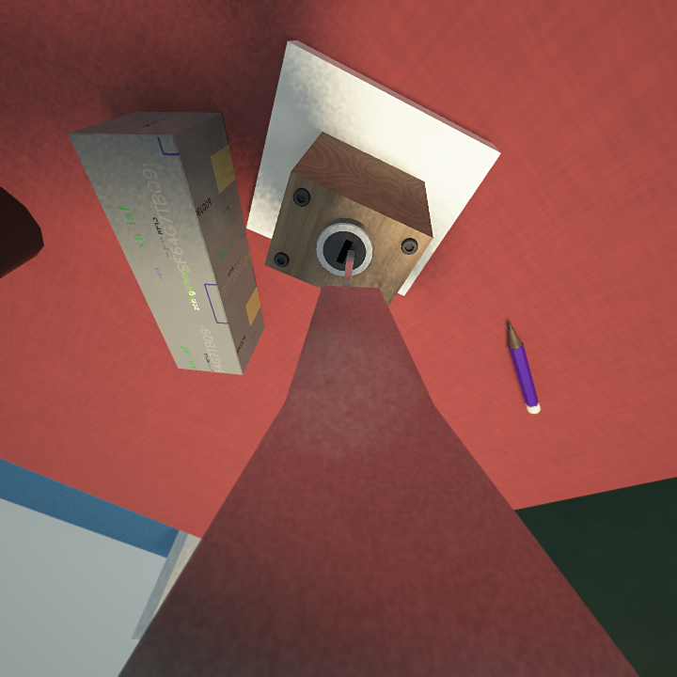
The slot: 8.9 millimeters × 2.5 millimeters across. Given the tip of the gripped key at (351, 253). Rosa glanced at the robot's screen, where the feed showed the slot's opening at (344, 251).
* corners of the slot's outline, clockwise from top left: (345, 239), (353, 242), (342, 264), (335, 261)
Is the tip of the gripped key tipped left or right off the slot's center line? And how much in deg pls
left, 2.5 deg
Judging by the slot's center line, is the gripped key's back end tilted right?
yes
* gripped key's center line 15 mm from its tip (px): (347, 279)
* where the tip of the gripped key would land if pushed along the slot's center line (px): (351, 253)
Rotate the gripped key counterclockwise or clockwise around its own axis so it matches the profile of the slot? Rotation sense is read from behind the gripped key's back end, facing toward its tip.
clockwise
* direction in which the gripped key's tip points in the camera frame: [0.10, -0.69, 0.72]
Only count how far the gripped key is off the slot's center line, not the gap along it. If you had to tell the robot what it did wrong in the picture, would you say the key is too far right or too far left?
I'd say it's too far right.
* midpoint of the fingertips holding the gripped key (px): (345, 333)
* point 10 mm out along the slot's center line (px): (340, 267)
